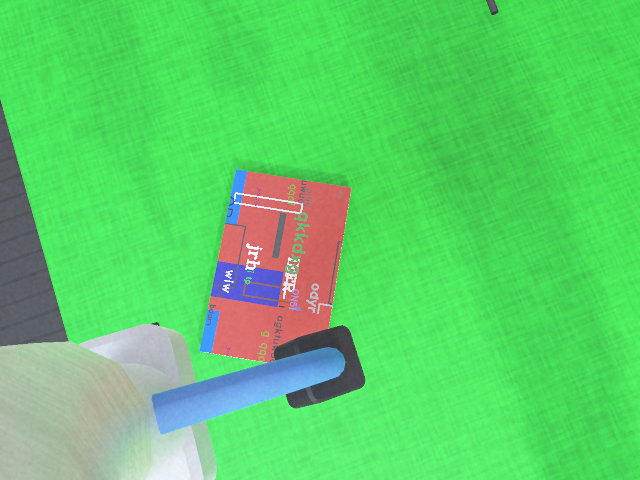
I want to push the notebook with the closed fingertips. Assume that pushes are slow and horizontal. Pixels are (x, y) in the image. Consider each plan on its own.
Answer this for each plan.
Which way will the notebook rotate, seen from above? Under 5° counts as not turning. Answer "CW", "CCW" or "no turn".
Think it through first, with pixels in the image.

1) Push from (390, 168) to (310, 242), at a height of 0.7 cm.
Center of mass: (277, 268)
Looking along the push, its line passes 0.3 cm left of the center of mass.
The fingertip meets that side 53° from head-on, so it slides along it, and the force ends up right of the center of mass.
That turns it counterclockwise.
Answer: CCW

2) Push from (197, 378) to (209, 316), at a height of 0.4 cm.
Center of mass: (277, 268)
Looking along the push, its line passes 4.8 cm left of the center of mass.
Pushing on the left turns it clockwise.
Answer: CW

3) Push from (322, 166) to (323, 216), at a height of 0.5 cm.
Center of mass: (277, 268)
Looking along the push, its line passes 3.8 cm left of the center of mass.
Pushing on the left turns it clockwise.
Answer: CW

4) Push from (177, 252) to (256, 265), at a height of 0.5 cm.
Center of mass: (277, 268)
Looking along the push, its line passes 0.1 cm right of the center of mass.
That leaves almost no lever to turn it.
Answer: no turn

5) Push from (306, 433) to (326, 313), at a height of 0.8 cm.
Center of mass: (277, 268)
Looking along the push, its line passes 4.5 cm right of the center of mass.
Pushing on the right turns it counterclockwise.
Answer: CCW
